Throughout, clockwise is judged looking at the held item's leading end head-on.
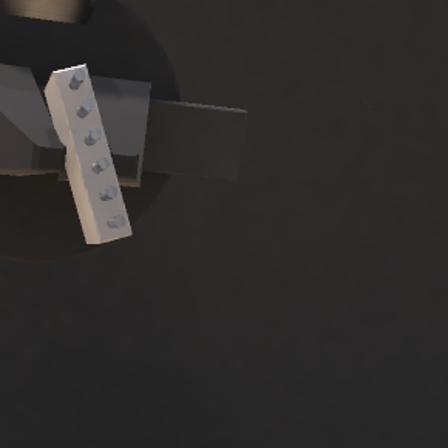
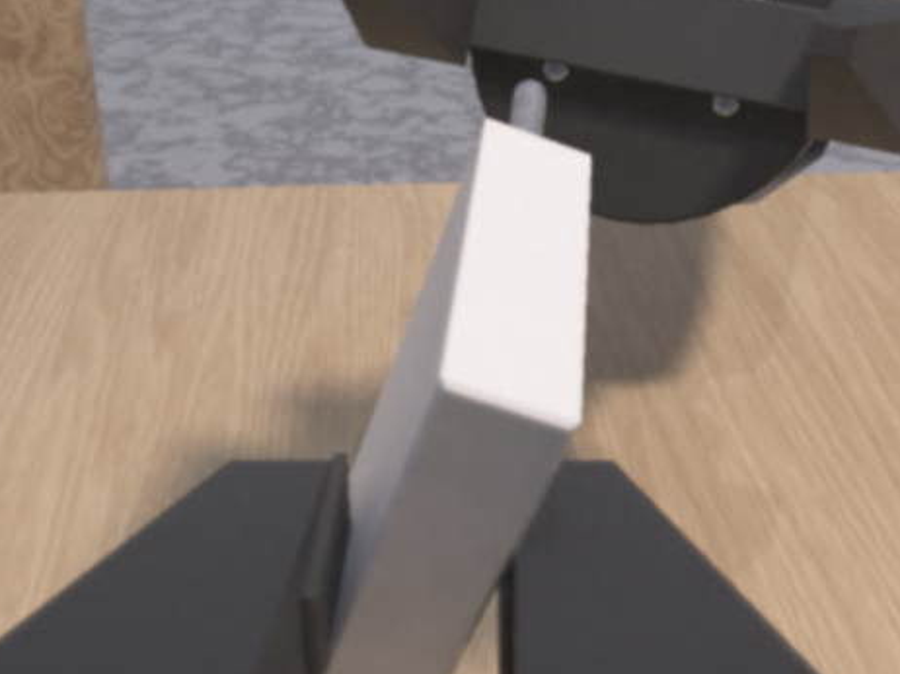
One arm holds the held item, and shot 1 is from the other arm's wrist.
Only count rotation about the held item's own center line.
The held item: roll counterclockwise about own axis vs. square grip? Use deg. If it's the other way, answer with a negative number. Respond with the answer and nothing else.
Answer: 20
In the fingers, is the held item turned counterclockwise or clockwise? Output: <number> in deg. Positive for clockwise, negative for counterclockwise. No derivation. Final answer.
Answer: -20
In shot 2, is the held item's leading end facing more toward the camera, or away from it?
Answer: away
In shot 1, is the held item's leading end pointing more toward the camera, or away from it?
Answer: toward
